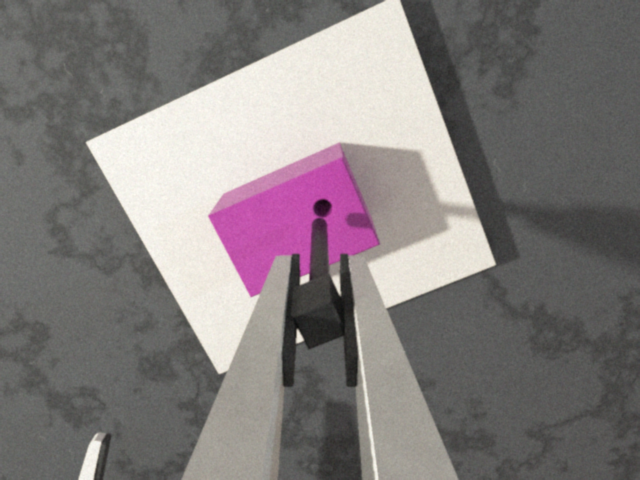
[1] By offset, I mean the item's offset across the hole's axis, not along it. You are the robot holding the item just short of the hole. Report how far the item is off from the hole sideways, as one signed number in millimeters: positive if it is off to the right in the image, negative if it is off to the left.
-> -1 mm

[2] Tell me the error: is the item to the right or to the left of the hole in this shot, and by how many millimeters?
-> To the left, 1 millimeter

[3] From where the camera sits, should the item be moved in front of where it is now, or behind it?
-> in front

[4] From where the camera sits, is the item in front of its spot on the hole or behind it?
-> behind
